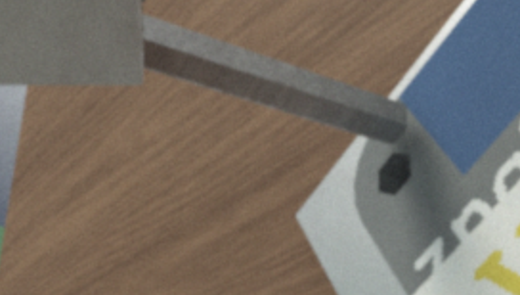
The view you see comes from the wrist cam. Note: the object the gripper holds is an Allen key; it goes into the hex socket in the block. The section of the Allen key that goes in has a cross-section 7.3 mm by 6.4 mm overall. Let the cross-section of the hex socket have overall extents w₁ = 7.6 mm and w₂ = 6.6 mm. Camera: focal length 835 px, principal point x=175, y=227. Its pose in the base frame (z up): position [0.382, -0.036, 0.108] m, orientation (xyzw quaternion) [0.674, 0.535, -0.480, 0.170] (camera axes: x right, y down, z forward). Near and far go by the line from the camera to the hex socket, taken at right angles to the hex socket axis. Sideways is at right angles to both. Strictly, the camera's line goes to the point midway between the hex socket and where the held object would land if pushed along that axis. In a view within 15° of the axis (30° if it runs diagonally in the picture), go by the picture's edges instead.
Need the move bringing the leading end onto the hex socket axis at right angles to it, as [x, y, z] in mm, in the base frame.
[7.0, -2.8, 0.0]

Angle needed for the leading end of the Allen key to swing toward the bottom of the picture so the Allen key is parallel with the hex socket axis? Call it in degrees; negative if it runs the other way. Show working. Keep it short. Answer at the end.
Leading end at x=394, y=124
30 mm back along its center line: x=230, y=70
If it were straight, that would be at x=242, y=49
The difference has a component of 24.0 px toward the bottom of the picture
At about 7.35 px/mm, that's 24.0 / 7.35 = 3.3 mm
Its tail end leans asin(3.3 / 30) = 6° that way, so its leading end points toward the top of the picture
So: 6

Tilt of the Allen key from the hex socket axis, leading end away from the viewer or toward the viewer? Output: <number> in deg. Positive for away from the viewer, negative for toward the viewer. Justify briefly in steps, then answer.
If it were straight, the Allen key would be seen about 50° from end-on
It's seen about 52° from end-on
Its tail end leans 52 - 50 = 2° away from the viewer, so its leading end points toward the viewer
So: -2

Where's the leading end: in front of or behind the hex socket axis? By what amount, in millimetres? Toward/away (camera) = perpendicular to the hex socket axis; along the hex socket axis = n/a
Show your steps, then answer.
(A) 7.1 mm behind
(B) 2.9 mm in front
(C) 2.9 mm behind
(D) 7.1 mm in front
Leading end at x=394, y=124, hex socket at x=394, y=173
Gap along the axis ≈ 2.0 mm
Pushed straight in, it lands at x=403, y=128
Its miss has a component of 12.5 px away from the viewer
Scale that way ≈ 4.25 px/mm
Offset = 12.5 / 4.25 = 2.9 mm
So: C

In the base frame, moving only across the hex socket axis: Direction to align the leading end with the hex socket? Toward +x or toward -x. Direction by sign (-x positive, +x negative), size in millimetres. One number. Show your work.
Move toward the bottom of the picture ≈ 6.9 mm, along [0.71, -0.71, 0.00]
Move away from the viewer ≈ -2.9 mm, along [-0.71, -0.71, 0.00]
x: 6.9 × 0.71 + -2.9 × -0.71 = 7.0 mm
So: -7.0
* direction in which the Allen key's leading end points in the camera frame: [0.88, 0.20, 0.43]
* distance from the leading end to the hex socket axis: 7.5 mm
